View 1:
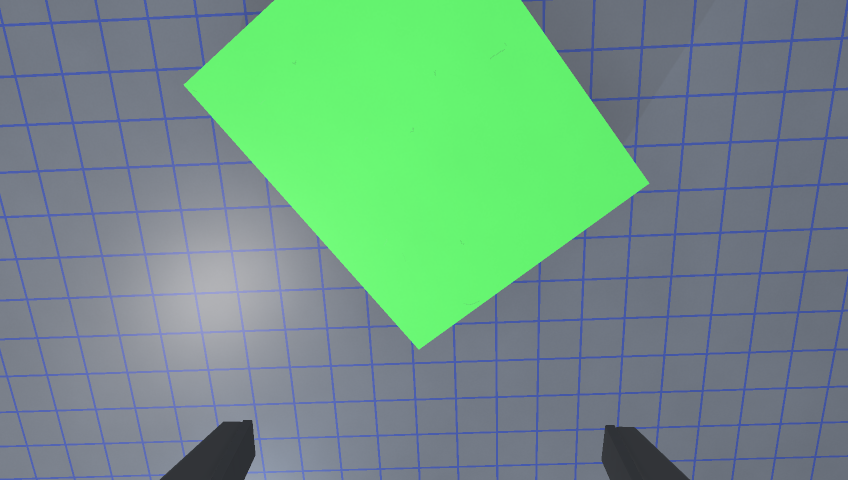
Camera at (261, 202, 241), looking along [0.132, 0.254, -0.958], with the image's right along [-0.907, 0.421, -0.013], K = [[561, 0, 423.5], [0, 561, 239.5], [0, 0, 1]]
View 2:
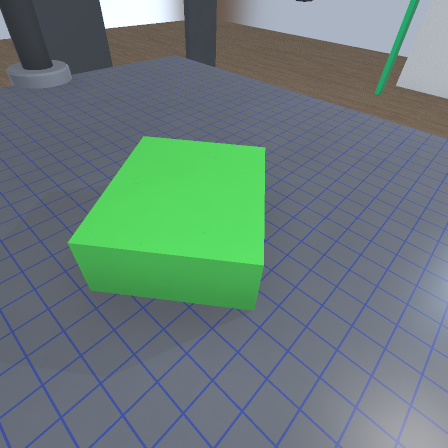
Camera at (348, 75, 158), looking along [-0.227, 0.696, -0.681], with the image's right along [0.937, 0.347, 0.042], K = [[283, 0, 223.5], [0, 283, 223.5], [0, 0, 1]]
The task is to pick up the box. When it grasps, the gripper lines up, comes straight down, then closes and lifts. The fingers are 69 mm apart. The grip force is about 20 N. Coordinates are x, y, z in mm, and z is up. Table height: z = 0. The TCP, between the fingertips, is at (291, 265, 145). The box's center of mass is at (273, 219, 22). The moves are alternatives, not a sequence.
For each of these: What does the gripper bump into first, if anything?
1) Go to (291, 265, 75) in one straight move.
Nothing
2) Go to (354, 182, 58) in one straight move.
Nothing
